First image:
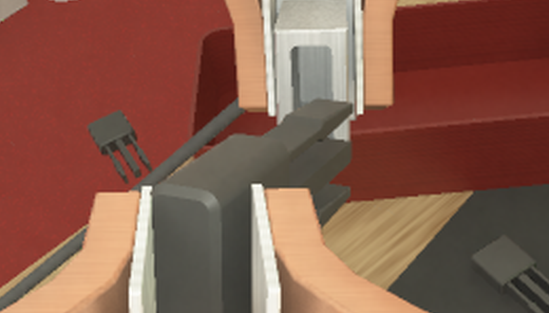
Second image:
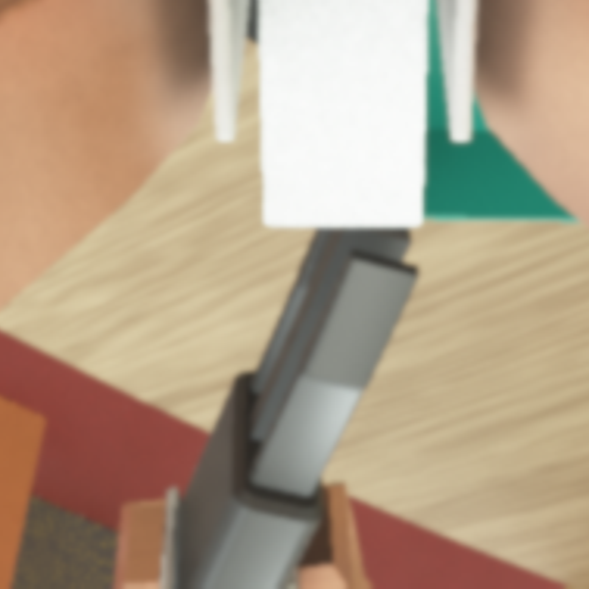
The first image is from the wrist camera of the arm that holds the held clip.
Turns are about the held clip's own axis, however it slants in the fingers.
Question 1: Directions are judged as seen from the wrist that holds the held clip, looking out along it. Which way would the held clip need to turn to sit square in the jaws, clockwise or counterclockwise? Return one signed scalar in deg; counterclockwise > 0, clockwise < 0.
0.0
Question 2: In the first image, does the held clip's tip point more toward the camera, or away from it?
Away
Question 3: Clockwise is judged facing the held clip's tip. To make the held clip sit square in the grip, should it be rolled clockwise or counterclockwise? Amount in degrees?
0.0°
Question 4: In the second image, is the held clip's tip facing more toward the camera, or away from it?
Toward
